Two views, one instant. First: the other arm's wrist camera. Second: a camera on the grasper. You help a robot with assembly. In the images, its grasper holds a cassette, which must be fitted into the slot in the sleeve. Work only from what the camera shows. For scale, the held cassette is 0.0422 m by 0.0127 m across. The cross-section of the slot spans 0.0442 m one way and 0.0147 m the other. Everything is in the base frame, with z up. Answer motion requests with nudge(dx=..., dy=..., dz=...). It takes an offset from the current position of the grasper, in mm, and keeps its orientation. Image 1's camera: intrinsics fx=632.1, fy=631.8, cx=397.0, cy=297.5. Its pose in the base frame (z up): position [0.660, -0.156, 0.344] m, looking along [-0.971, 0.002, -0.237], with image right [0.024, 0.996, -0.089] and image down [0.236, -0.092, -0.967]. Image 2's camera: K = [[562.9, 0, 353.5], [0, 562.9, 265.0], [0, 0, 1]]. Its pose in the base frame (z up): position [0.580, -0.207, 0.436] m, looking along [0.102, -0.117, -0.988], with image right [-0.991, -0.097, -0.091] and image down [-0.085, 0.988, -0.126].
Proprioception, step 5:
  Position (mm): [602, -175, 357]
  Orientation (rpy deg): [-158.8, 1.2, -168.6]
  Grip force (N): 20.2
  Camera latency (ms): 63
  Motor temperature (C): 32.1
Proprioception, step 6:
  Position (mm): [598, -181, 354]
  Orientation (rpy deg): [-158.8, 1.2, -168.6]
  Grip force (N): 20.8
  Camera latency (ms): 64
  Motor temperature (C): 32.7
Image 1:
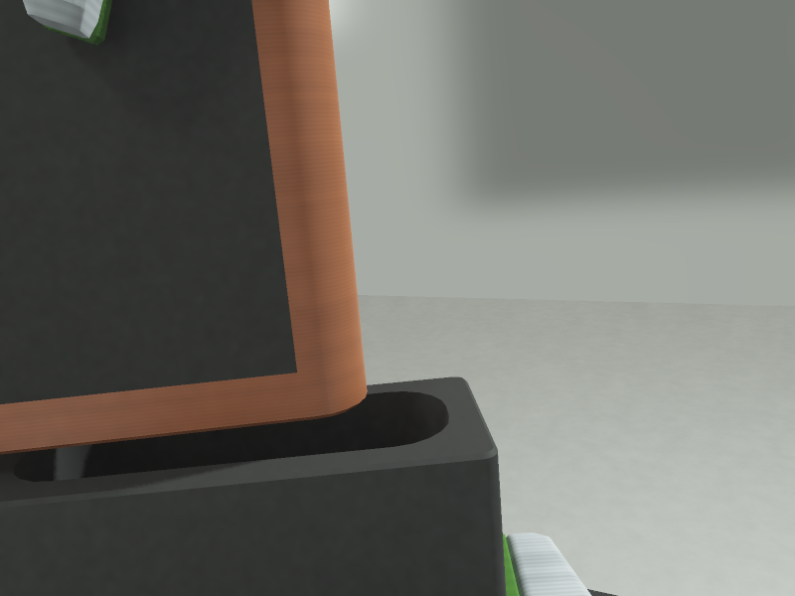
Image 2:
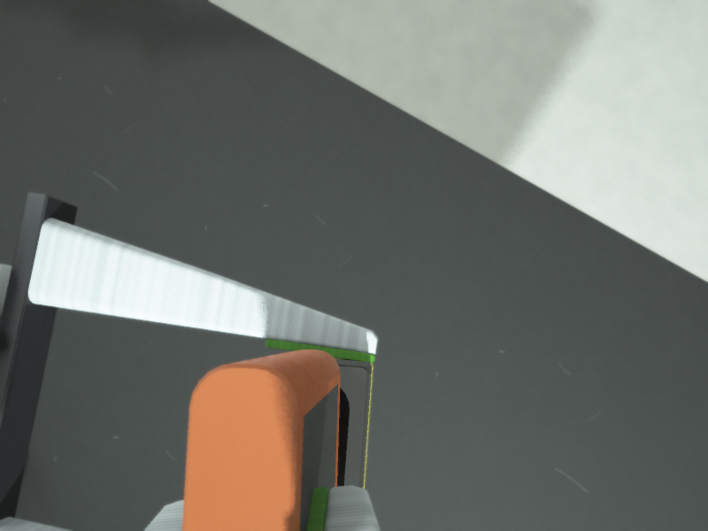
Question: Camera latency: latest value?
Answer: 64 ms
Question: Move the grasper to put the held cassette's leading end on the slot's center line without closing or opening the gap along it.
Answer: nudge(dx=-1, dy=7, dz=0)
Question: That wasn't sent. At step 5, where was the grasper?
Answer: [602, -175, 357]
